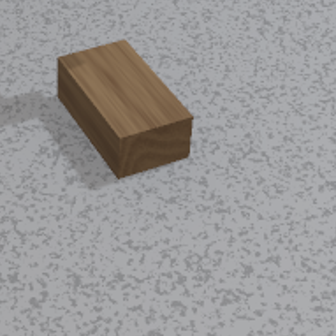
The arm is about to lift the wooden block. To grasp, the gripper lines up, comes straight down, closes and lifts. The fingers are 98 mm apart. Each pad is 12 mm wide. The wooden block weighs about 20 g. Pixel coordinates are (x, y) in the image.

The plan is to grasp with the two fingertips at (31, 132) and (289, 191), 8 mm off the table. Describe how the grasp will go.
It slips out as the fingers close.
